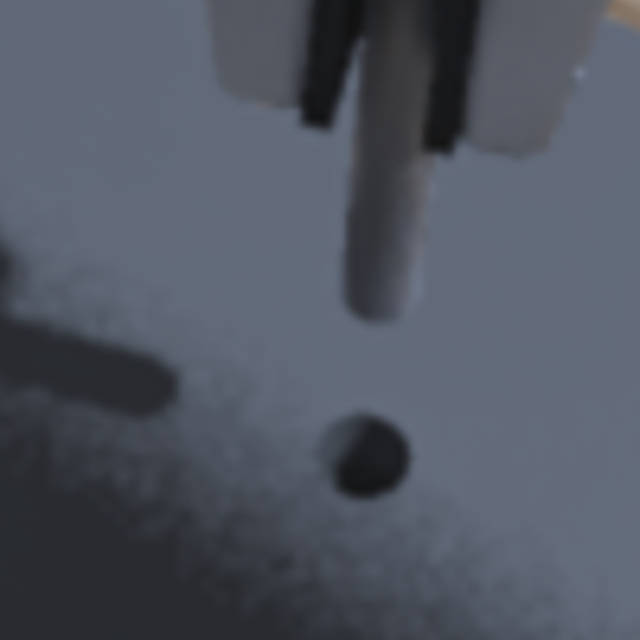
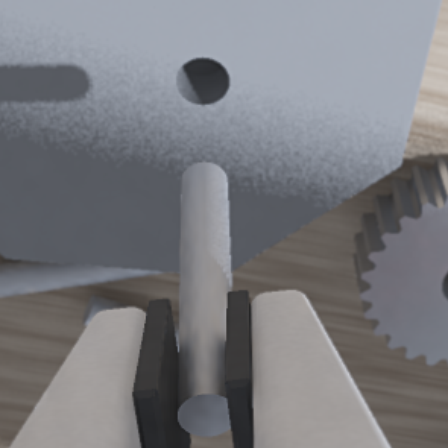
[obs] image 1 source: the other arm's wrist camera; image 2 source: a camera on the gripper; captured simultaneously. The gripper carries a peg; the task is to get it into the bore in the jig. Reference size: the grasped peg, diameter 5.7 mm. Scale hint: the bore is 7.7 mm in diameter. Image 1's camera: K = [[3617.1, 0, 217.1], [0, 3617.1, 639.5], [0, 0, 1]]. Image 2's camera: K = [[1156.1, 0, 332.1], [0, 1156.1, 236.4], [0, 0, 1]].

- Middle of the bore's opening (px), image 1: (363, 456)
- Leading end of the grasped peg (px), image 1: (379, 290)
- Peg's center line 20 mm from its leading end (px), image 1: (394, 141)
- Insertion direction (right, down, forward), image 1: [-0.01, 0.42, 0.91]
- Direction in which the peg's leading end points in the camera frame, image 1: [-0.01, 0.42, 0.91]
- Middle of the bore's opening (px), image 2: (203, 81)
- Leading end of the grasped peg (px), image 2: (204, 181)
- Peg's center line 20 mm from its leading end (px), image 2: (205, 280)
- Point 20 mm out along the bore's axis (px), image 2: (204, 155)
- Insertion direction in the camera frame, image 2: [-0.10, -0.58, 0.81]
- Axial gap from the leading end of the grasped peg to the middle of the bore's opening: 26.0 mm
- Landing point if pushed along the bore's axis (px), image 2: (203, 81)
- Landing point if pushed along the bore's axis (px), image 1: (363, 456)
